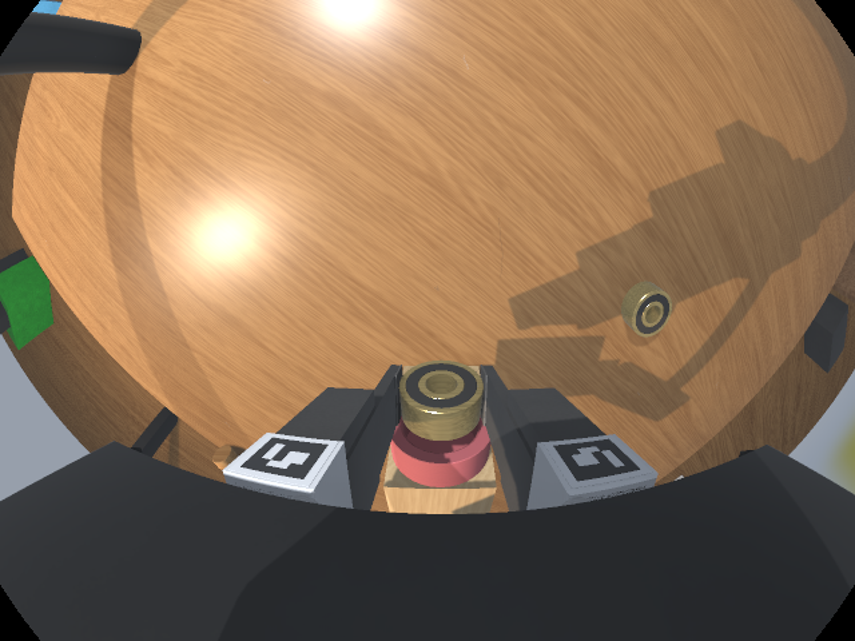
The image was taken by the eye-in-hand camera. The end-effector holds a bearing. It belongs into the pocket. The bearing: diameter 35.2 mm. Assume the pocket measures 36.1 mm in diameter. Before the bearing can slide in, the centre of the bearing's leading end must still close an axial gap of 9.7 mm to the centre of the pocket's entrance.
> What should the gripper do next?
Move the bearing 0.003 m away from the camera. Then guide it straight in.
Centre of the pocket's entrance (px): [440, 422]
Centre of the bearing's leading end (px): [441, 411]
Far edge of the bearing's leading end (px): [441, 386]
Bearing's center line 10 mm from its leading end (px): [441, 394]
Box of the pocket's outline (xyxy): [402, 397, 478, 451]
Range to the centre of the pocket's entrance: 15.0 cm
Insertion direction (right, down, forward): [0.02, 0.89, 0.46]
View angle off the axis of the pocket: 44 degrees
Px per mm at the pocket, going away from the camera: 1.5
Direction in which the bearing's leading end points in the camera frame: [0.02, 0.89, 0.46]
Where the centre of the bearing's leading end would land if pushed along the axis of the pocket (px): [440, 426]
